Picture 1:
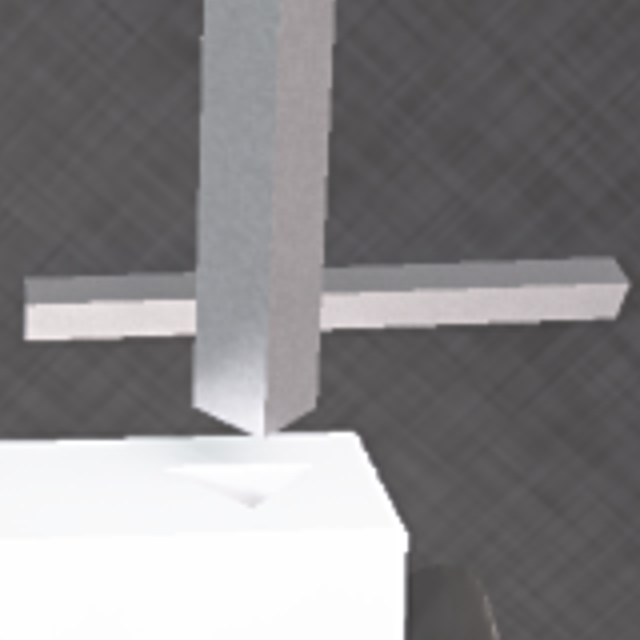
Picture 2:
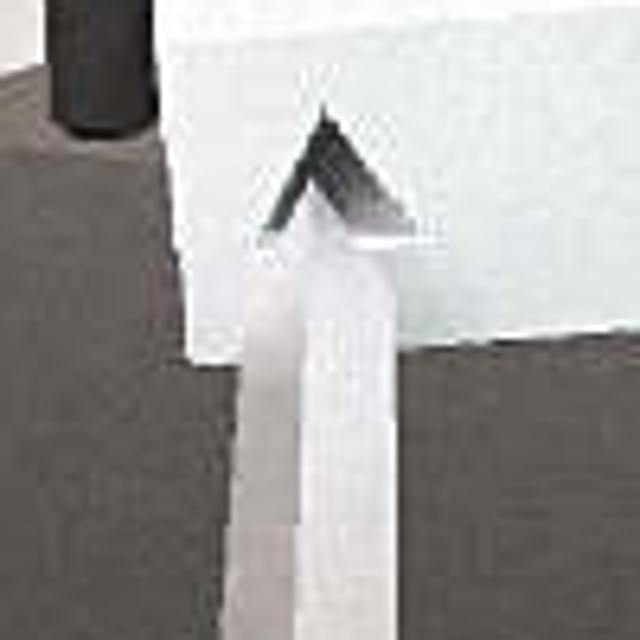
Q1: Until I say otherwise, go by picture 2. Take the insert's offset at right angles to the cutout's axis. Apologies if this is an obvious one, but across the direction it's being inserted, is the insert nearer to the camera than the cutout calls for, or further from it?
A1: further
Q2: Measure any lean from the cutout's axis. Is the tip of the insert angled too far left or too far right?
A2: Too far right
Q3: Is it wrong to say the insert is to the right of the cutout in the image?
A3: Yes
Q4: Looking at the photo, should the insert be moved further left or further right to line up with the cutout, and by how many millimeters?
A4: Further right, 1.0 mm
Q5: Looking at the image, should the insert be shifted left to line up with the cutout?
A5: No
